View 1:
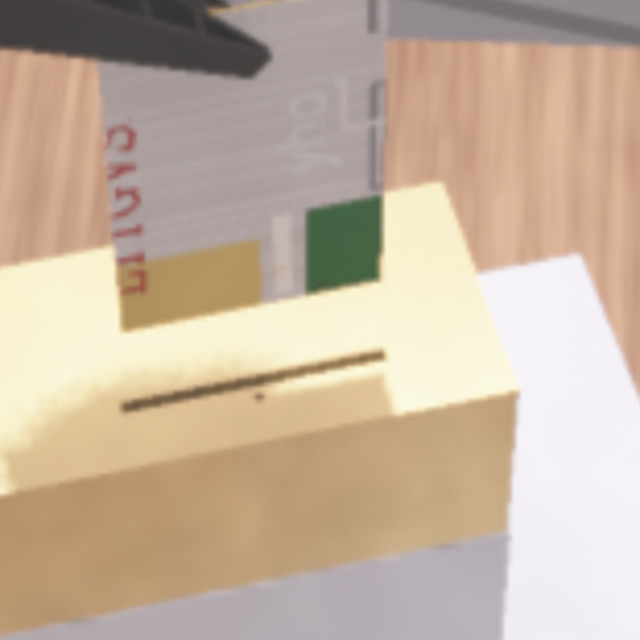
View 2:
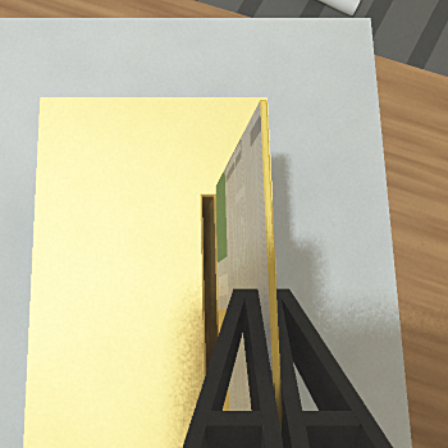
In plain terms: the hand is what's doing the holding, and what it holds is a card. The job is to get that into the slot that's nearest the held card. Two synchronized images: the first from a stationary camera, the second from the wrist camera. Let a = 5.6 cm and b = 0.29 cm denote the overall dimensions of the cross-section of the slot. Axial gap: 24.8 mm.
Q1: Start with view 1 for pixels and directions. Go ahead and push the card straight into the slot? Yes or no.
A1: Yes. It's lined up and straight, so slide it straight in.
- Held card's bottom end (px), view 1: [251, 306]
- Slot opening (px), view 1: [253, 379]
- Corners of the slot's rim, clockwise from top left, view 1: [120, 400], [382, 347], [386, 358], [123, 411]
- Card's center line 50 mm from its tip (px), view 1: [246, 140]
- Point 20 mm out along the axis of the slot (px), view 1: [251, 319]
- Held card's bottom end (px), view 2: [220, 320]
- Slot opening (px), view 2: [211, 319]
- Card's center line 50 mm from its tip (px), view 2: [244, 324]
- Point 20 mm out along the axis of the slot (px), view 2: [216, 320]
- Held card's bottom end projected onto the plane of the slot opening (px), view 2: [213, 319]
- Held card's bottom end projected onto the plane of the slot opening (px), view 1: [254, 381]
